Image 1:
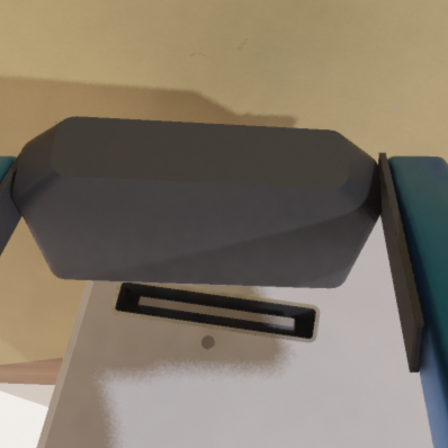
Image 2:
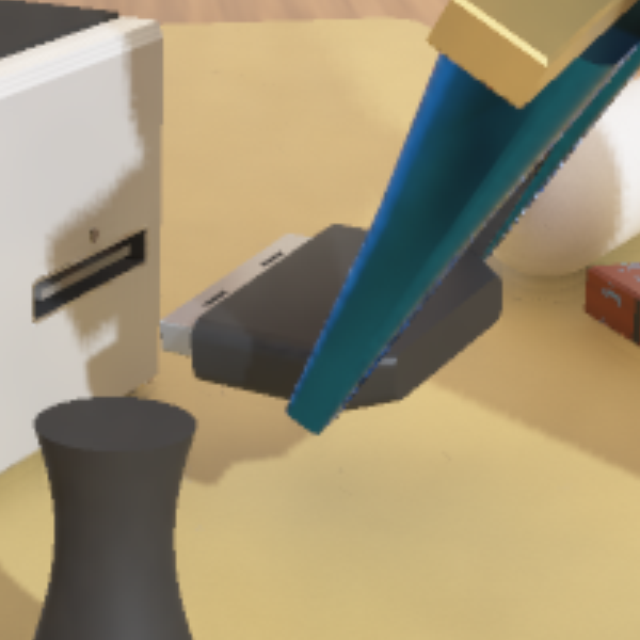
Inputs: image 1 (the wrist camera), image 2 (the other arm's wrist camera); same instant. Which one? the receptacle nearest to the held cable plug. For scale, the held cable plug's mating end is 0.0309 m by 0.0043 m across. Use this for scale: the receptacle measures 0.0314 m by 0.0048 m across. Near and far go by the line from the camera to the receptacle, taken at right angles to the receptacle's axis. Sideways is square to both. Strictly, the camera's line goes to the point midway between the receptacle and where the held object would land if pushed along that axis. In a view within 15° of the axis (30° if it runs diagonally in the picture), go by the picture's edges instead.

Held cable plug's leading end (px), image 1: [201, 269]
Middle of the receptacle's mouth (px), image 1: [215, 309]
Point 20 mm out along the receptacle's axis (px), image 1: [198, 263]
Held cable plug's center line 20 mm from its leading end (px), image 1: [202, 208]
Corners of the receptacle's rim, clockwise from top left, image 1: [122, 281], [316, 309], [312, 339], [114, 310]
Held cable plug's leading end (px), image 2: [226, 289]
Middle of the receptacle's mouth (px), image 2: [92, 272]
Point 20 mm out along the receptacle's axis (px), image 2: [228, 294]
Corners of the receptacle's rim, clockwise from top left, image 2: [33, 284], [146, 227], [145, 261], [33, 320]
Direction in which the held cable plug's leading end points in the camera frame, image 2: [-0.84, -0.19, 0.50]
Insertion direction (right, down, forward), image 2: [-0.91, -0.16, 0.39]
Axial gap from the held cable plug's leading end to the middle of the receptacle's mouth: 20.0 mm
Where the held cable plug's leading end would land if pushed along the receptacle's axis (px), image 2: [89, 267]
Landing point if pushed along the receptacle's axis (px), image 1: [217, 315]
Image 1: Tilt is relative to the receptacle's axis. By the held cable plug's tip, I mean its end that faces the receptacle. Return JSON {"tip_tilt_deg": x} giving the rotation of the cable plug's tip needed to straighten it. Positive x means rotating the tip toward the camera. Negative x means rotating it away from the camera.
{"tip_tilt_deg": 4}
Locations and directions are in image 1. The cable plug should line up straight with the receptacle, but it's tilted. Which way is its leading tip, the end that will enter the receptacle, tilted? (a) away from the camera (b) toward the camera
a
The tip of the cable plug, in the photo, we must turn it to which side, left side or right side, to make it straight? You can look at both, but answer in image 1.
right
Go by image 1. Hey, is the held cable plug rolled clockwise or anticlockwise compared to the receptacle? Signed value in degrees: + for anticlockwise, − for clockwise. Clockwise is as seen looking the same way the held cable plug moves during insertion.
+9
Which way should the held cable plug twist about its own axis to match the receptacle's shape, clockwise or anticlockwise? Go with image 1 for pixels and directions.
Clockwise
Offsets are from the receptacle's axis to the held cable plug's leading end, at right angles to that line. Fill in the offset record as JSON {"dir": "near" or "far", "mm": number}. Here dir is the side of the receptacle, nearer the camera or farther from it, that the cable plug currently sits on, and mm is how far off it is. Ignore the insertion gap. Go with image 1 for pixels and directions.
{"dir": "near", "mm": 1.0}
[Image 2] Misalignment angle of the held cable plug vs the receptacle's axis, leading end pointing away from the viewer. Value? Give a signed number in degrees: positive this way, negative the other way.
+7
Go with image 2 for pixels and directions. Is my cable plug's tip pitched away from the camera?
Yes.
